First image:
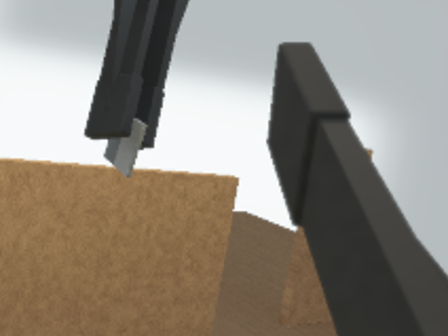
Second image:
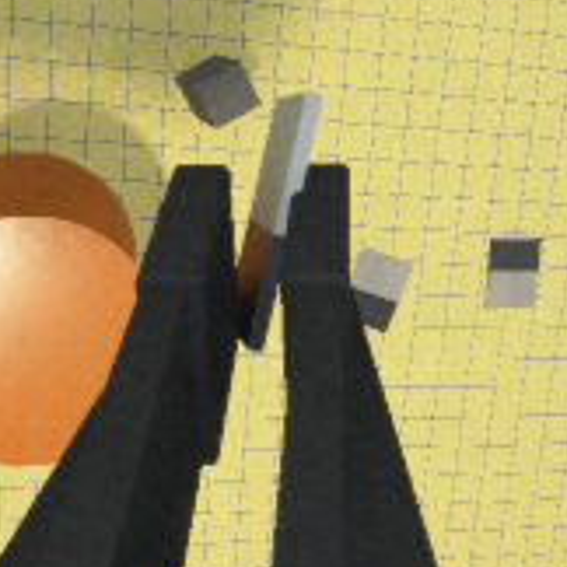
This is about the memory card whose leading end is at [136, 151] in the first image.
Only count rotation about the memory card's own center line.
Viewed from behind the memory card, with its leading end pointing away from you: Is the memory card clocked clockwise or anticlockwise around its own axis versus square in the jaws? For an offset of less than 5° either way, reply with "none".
Clockwise

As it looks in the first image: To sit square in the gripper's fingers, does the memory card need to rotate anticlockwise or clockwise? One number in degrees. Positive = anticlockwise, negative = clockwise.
-13

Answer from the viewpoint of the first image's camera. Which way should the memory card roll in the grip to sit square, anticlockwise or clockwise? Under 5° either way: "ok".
Clockwise

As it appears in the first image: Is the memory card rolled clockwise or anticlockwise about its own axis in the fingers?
Anticlockwise
